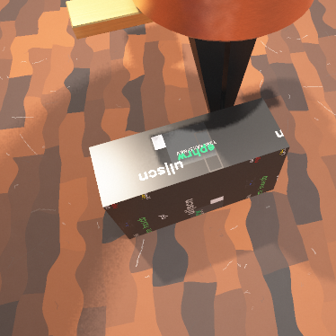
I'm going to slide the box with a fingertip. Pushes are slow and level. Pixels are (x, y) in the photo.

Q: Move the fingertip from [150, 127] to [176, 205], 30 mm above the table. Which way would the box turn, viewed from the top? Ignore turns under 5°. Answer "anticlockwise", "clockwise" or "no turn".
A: anticlockwise
